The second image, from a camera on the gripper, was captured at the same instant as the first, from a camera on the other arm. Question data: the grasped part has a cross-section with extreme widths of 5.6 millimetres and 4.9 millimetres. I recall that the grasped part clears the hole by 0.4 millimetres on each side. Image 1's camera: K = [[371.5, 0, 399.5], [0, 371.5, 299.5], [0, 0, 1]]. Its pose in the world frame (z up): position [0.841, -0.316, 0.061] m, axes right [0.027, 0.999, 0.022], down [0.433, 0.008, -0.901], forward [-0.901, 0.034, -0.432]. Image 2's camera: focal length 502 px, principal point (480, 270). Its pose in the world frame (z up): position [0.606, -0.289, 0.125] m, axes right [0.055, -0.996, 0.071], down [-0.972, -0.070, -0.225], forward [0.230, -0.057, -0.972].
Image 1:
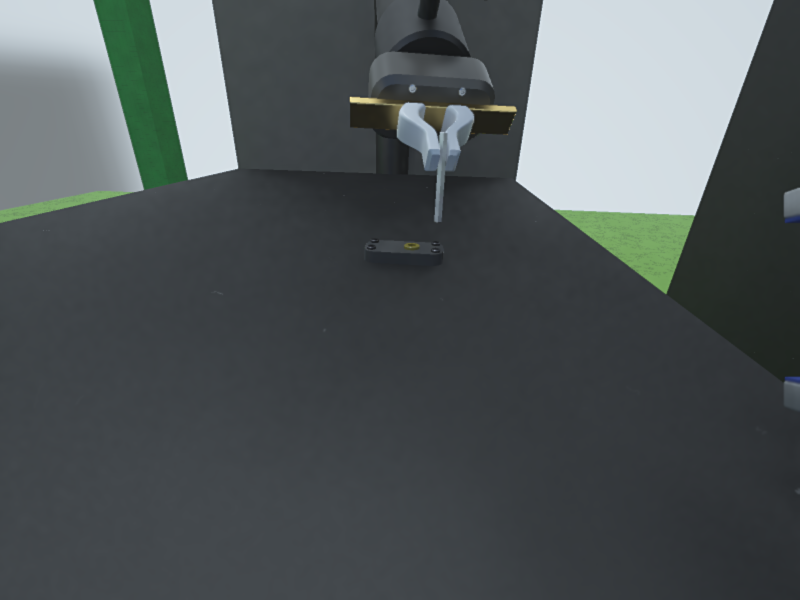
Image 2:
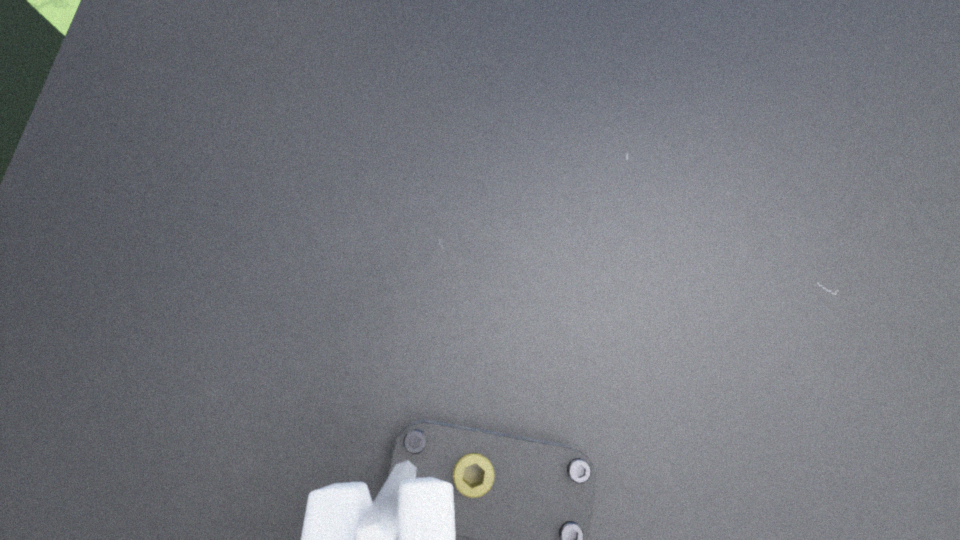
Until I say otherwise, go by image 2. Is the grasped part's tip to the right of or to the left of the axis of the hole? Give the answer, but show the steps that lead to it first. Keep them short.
Tip at (405, 472), hole at (473, 475)
Gap along the axis ≈ 17.9 mm
Pushed straight in, it lands at (410, 461)
Its miss has a component of 64.0 px to the left
Scale that way ≈ 3.74 px/mm
Offset = 64.0 / 3.74 = 17.1 mm
Answer: left
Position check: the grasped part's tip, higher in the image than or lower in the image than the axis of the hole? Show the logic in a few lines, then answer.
Tip at (405, 472), hole at (473, 475)
Gap along the axis ≈ 17.9 mm
Pushed straight in, it lands at (410, 461)
Its miss has a component of 15.0 px toward the top of the picture
Scale that way ≈ 3.97 px/mm
Offset = 15.0 / 3.97 = 3.8 mm
Answer: higher
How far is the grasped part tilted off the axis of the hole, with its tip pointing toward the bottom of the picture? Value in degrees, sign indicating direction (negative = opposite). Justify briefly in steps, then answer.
Tip at (405, 472)
50 mm back along its center line: (378, 533)
If it were straight, that would be at (378, 533)
The difference has a component of 0.0 px toward the bottom of the picture
At about 8.02 px/mm, that's 0.0 / 8.02 = 0.0 mm
Its rear end leans asin(0.0 / 50) = 0° that way
Answer: 0
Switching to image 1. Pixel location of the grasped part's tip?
(437, 221)
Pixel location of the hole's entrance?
(411, 245)
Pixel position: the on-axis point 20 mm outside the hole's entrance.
(412, 217)
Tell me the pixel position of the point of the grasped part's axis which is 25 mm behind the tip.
(440, 184)
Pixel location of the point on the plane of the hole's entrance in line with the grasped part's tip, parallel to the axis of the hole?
(436, 246)
